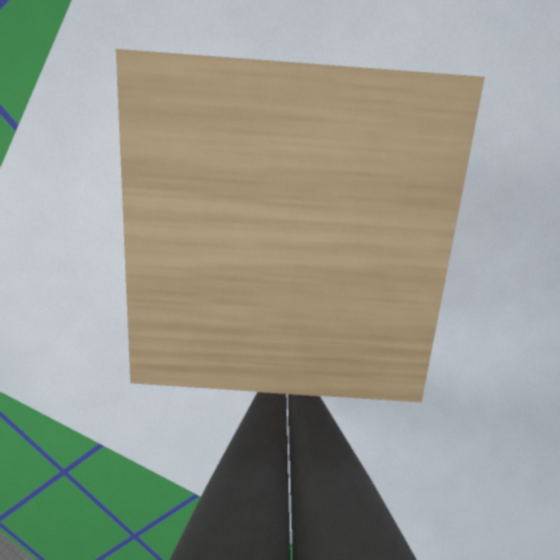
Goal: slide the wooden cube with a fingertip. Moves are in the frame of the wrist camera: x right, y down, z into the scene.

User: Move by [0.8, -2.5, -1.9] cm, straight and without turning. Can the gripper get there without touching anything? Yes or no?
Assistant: No

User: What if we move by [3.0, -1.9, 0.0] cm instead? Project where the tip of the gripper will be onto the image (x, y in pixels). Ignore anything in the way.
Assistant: [382, 328]
